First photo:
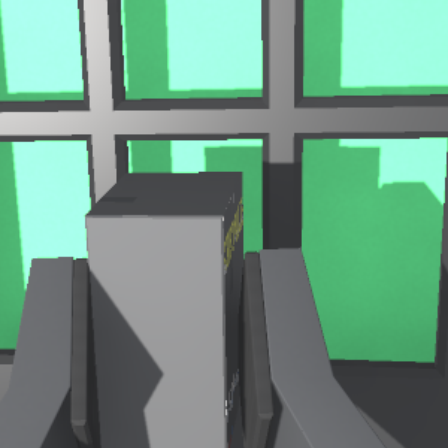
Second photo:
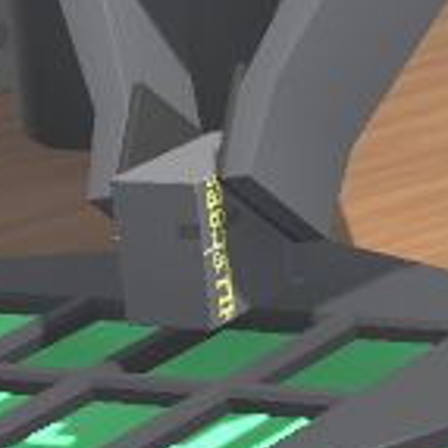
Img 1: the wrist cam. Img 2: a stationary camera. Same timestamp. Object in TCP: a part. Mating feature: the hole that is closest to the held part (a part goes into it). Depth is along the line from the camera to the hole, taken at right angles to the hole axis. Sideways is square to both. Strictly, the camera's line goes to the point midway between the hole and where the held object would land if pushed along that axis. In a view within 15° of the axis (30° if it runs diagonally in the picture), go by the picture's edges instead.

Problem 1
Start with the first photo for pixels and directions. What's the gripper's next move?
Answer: It's lined up and straight, so guide it straight in.
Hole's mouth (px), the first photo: (194,257)
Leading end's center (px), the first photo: (187,277)
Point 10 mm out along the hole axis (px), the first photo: (184,277)
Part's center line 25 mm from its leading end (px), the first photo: (157,340)
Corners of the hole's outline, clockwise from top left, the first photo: (122,142), (261,141), (262,366), (133,362)
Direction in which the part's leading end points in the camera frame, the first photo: [0.17, -0.33, 0.93]
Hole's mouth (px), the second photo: (219,342)
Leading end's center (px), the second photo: (219,301)
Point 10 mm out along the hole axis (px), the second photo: (213,285)
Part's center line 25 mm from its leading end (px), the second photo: (203,157)
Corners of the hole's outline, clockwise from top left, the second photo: (111,369), (223,308), (325,315), (216,377)
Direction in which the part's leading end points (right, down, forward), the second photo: [0.10, 0.93, 0.36]
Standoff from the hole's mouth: 6.8 mm
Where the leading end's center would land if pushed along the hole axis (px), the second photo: (223,340)
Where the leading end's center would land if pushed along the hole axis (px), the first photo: (193,263)
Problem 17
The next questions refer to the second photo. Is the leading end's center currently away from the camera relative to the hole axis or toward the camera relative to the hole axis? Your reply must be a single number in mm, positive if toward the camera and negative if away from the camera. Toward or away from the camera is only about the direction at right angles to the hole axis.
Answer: -0.8
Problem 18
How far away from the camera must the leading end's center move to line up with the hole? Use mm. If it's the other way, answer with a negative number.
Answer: -0.8
